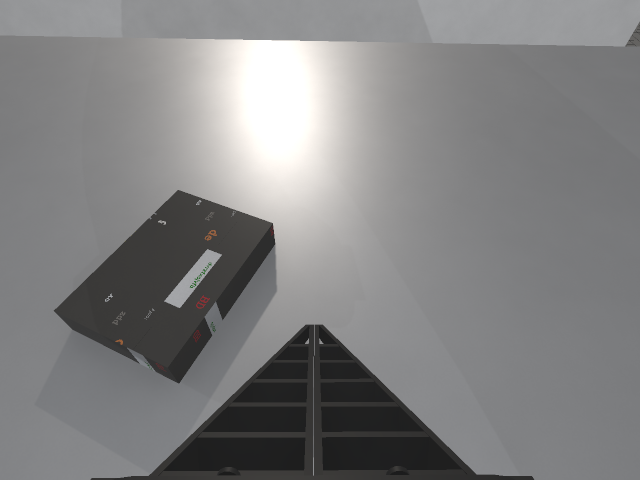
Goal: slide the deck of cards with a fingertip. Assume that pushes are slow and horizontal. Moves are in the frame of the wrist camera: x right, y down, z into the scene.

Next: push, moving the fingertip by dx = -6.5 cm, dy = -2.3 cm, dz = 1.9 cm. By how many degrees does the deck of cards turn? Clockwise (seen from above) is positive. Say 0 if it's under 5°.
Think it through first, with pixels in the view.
The push goes from [314, 330] to [182, 273].
In the view, it goes mostly left.
The center of mass is at [178, 273]. Projected to the push's height, it's at [176, 269].
The push's line passes through the center of mass.
Pushing left, through the center of mass, slides it with almost no turn.
Answer: 0

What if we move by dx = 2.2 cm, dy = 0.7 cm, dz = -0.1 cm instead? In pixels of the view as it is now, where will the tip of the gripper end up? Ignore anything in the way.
[365, 346]

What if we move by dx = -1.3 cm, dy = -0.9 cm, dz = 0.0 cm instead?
[284, 310]

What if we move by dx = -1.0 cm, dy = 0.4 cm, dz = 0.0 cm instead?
[291, 340]

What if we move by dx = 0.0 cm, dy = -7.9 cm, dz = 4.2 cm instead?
[315, 169]

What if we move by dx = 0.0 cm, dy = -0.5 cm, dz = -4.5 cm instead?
[312, 347]
